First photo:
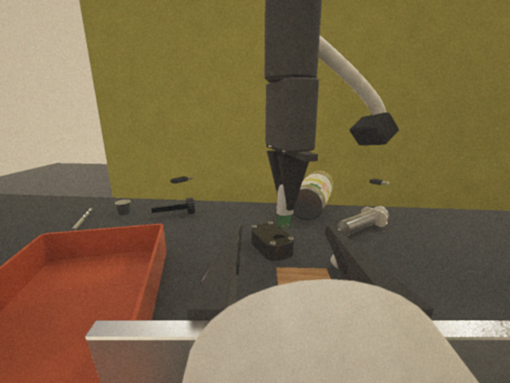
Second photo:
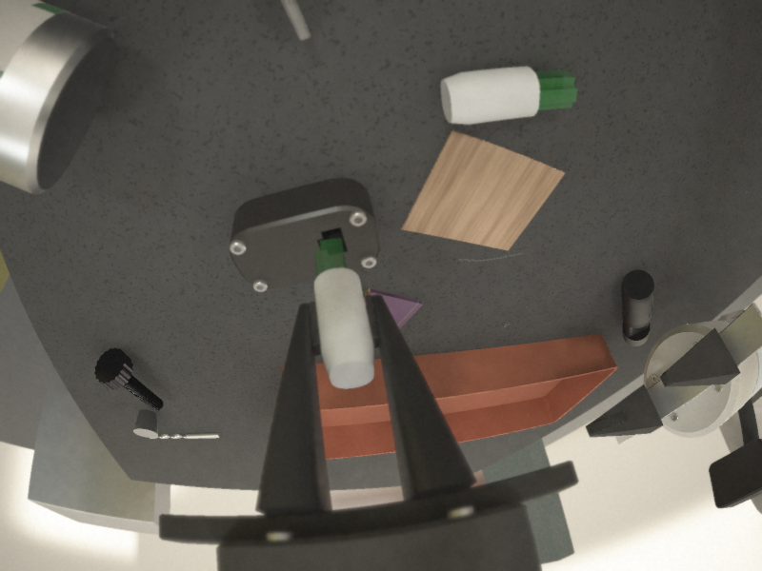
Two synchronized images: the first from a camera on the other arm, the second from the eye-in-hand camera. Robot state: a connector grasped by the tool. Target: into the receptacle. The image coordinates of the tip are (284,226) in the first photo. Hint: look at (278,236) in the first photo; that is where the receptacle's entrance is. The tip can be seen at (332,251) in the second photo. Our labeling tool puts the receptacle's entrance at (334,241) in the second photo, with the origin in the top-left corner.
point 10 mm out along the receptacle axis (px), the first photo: (278,228)
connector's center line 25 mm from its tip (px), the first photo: (285,204)
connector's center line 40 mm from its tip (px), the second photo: (349,360)
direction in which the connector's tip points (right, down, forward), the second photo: [-0.18, -0.76, 0.63]
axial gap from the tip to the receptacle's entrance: 1.11 cm
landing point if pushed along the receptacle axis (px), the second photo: (329,229)
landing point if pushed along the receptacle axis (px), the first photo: (283,235)

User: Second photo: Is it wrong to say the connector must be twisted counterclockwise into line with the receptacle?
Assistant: No

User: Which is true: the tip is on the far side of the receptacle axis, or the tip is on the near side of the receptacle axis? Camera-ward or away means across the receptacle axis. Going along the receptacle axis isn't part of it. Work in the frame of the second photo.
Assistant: near side

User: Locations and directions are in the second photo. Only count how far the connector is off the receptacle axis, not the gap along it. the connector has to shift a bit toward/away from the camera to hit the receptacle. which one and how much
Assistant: away, 6.3 mm

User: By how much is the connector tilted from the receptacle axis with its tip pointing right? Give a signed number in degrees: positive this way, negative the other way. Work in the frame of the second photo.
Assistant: -2

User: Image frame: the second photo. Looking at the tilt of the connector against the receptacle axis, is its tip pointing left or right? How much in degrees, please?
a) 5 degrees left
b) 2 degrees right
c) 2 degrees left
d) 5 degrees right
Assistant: c

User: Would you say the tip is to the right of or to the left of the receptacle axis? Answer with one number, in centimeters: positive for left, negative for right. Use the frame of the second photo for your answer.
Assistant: +0.12

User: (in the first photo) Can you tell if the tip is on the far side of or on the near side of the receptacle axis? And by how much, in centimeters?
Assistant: far side, 0.35 cm
